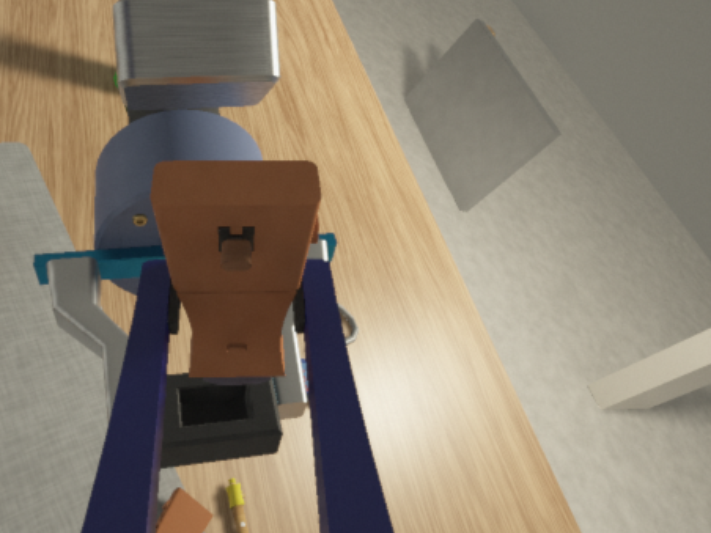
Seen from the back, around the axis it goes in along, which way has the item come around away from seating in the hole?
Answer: Clockwise
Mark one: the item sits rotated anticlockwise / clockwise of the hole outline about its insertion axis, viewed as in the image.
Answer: clockwise
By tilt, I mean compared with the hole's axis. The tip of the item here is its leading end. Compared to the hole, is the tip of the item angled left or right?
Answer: Right.
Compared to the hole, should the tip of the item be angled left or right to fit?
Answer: Left.
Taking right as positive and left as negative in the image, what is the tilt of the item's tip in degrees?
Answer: 3°
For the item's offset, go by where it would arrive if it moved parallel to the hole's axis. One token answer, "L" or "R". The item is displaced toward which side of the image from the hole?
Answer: R
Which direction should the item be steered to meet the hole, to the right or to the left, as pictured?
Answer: It should be steered to the left.
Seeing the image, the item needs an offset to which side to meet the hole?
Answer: The left
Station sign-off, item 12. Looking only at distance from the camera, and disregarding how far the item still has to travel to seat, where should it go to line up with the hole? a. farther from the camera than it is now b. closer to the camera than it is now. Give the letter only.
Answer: b
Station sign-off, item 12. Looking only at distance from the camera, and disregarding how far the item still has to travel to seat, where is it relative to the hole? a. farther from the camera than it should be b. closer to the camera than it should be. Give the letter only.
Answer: a
